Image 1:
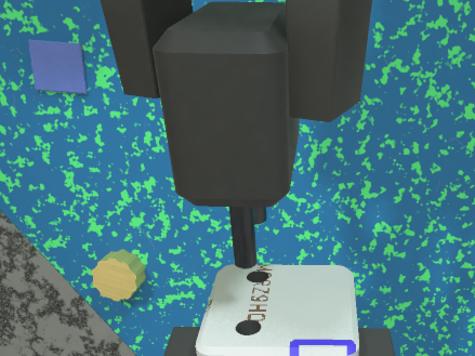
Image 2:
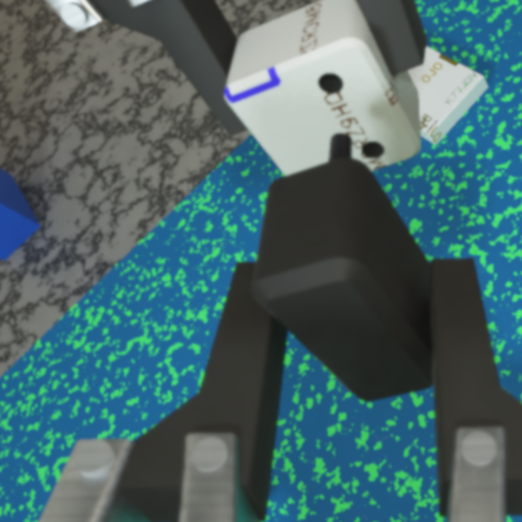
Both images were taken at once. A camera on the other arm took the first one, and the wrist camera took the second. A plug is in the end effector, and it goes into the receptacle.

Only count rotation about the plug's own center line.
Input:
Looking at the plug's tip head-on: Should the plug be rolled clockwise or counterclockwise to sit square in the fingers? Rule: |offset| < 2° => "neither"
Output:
Counterclockwise
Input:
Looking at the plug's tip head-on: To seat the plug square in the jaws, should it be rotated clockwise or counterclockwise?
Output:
Counterclockwise
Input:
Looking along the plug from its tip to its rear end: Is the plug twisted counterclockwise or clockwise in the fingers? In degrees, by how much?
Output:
Clockwise, 22°
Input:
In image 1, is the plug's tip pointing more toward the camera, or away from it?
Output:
Away
